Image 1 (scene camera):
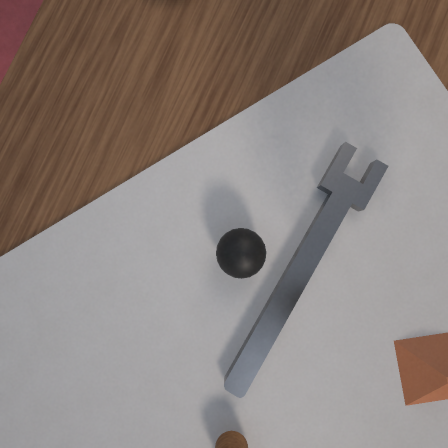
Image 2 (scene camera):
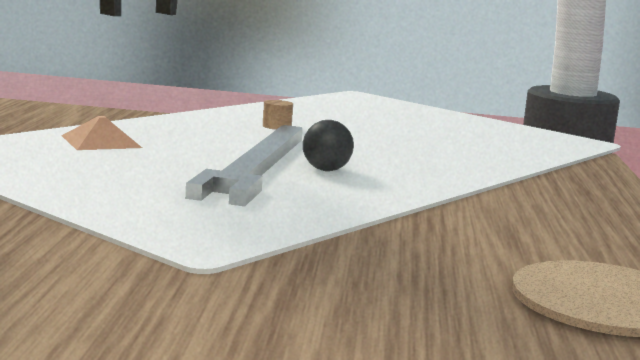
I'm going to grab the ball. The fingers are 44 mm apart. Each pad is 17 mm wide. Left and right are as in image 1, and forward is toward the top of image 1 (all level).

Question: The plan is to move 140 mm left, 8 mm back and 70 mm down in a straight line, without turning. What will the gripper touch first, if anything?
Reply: Nothing
